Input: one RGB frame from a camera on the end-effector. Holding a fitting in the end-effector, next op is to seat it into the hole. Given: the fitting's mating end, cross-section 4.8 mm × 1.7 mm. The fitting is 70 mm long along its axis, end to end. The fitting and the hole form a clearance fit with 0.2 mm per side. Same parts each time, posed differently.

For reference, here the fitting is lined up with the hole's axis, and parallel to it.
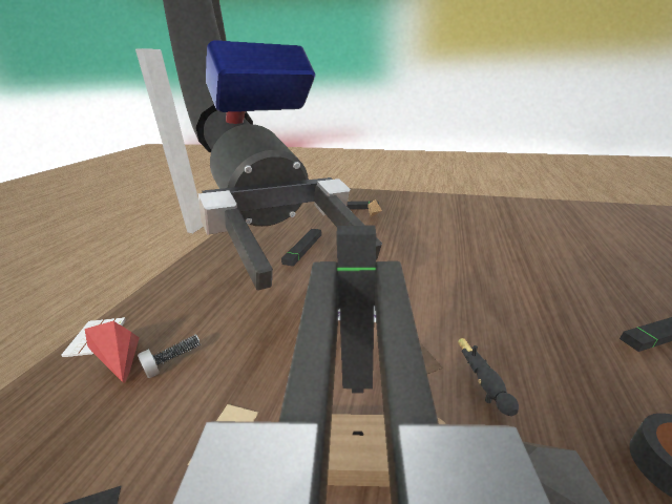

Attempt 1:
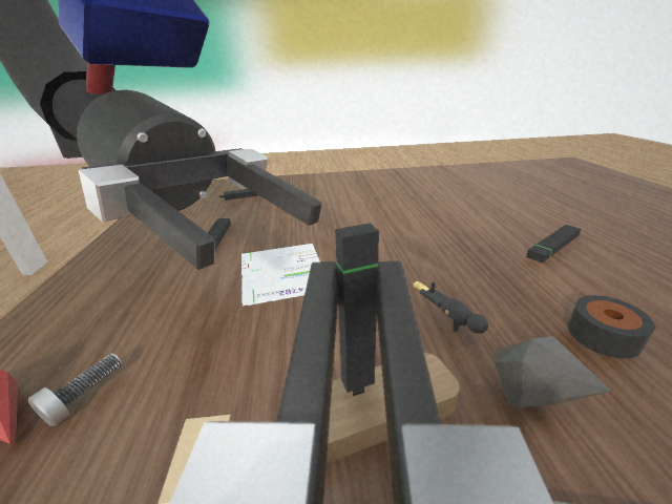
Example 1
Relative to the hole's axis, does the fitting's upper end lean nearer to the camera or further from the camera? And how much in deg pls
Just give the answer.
0°
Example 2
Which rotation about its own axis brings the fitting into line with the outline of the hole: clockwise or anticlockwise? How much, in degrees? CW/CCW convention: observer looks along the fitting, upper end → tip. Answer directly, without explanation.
0°
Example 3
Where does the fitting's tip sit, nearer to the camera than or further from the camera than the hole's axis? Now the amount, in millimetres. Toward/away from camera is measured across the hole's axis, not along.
0.0 mm
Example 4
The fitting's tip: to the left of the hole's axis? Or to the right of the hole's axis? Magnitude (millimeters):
left, 0.1 mm
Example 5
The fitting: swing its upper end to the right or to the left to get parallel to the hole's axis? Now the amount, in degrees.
0°
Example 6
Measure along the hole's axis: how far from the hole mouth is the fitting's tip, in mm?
0.5 mm

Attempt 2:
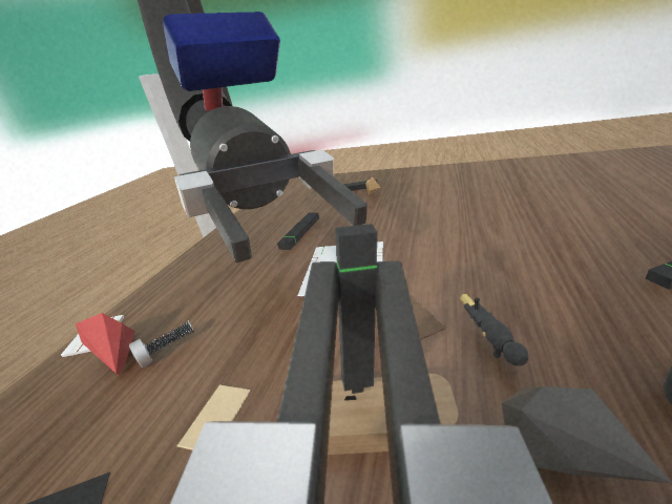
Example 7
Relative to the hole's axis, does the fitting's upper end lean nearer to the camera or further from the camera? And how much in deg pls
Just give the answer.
nearer, 1°
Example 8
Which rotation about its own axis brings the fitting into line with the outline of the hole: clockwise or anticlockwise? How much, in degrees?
clockwise, 12°
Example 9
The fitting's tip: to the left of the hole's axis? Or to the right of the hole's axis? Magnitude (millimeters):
right, 3.2 mm
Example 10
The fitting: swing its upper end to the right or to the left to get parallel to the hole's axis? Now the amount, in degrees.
left, 7°
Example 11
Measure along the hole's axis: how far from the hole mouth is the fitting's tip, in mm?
3.3 mm

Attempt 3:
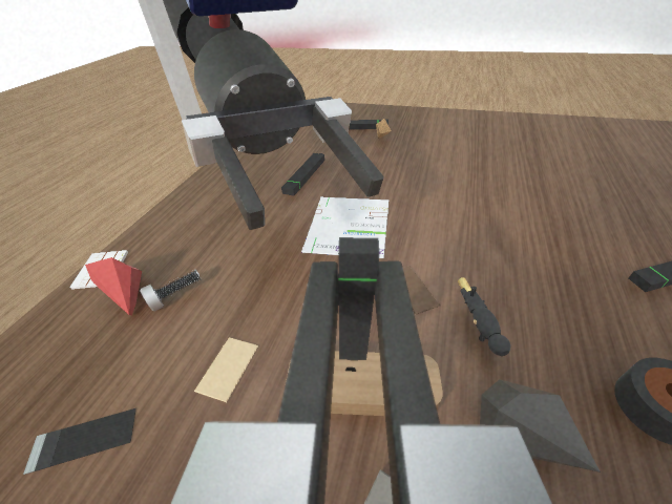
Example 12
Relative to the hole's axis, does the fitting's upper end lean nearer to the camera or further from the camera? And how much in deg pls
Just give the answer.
nearer, 4°
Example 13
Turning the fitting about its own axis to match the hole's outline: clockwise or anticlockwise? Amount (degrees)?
clockwise, 2°
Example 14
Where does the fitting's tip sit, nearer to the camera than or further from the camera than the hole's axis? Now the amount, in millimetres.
nearer, 0.3 mm
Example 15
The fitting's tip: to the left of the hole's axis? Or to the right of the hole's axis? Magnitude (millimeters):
right, 1.0 mm
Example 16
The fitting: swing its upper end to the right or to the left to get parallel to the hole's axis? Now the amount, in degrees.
left, 3°
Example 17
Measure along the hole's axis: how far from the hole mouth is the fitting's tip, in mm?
9.8 mm

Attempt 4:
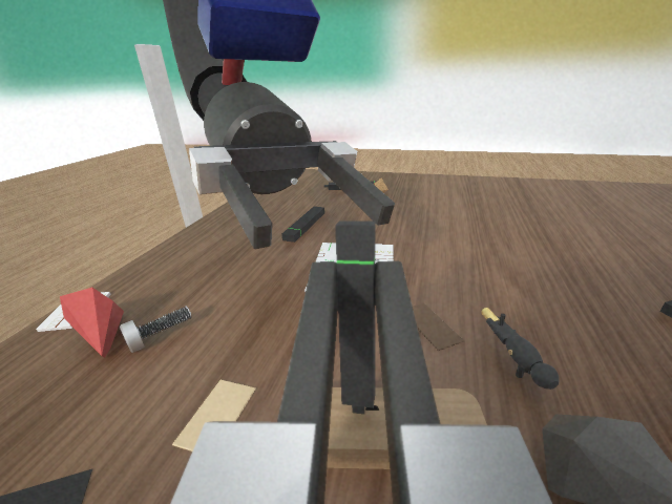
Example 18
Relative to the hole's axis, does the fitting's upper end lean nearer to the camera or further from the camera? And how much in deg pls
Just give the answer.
further, 12°
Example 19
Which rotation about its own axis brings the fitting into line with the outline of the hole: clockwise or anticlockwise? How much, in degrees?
anticlockwise, 8°
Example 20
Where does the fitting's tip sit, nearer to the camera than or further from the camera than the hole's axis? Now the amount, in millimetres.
nearer, 2.2 mm
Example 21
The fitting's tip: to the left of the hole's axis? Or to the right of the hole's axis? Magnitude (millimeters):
left, 4.9 mm
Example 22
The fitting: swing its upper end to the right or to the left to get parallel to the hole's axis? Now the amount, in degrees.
right, 1°
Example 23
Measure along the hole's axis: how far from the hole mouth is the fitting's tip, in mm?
0.4 mm

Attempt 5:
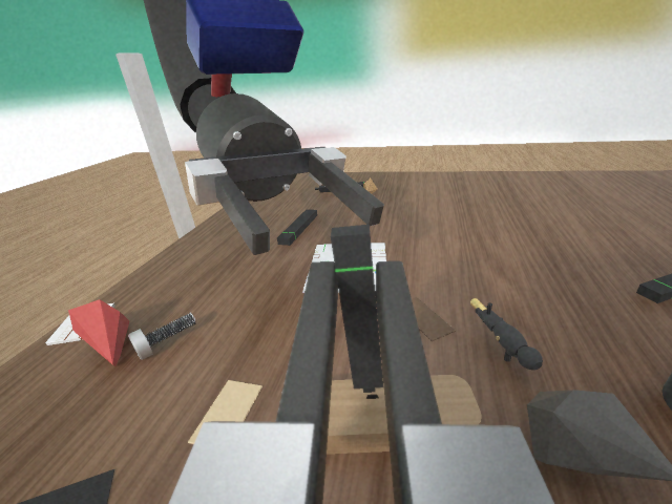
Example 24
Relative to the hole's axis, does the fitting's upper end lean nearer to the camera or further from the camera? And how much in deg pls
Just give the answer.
0°
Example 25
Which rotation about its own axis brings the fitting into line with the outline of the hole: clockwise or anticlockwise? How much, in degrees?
anticlockwise, 2°
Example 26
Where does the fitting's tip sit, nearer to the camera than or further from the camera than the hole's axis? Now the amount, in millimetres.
nearer, 0.1 mm
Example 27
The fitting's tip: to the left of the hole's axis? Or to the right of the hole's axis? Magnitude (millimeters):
left, 1.1 mm
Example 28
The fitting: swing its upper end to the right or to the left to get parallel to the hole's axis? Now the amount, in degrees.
right, 3°
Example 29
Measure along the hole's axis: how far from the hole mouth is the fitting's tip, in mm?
3.6 mm

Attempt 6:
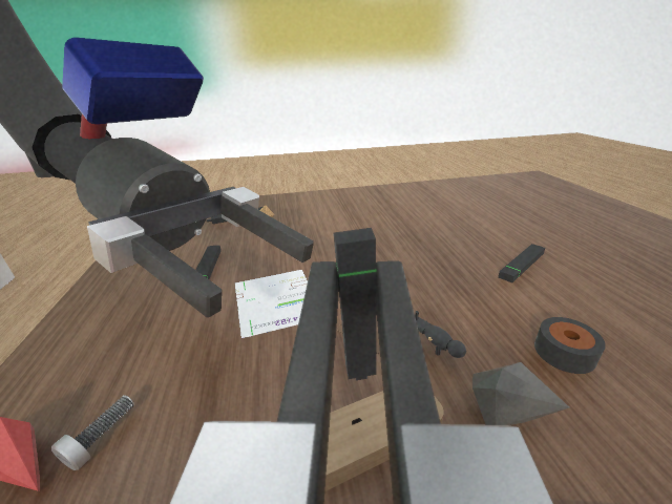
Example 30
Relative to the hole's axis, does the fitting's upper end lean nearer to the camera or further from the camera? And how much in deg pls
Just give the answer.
nearer, 7°
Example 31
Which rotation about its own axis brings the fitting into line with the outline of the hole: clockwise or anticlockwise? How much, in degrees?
anticlockwise, 16°
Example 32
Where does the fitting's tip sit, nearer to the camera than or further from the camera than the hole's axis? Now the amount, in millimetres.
further, 1.1 mm
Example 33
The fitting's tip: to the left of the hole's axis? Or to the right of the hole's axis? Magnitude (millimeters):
right, 2.2 mm
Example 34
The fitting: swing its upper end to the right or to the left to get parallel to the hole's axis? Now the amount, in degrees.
right, 2°
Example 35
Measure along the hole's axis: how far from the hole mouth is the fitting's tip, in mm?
26.8 mm

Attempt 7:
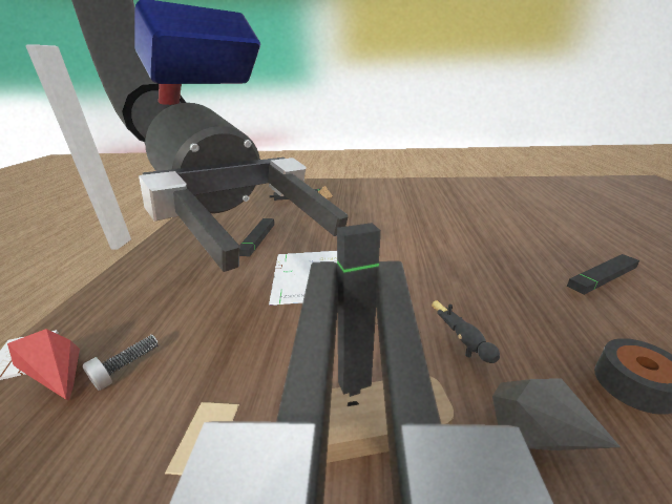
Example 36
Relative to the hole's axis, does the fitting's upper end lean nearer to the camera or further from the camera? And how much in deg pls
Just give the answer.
further, 1°
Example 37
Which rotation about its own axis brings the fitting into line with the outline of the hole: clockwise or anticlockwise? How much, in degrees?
clockwise, 10°
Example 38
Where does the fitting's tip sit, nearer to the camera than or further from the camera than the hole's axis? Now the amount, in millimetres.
nearer, 3.2 mm
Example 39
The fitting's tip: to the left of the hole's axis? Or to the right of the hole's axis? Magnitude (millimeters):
right, 0.7 mm
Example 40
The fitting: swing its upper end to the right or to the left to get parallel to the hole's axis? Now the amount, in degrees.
left, 2°
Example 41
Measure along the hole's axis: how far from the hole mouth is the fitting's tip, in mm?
10.3 mm
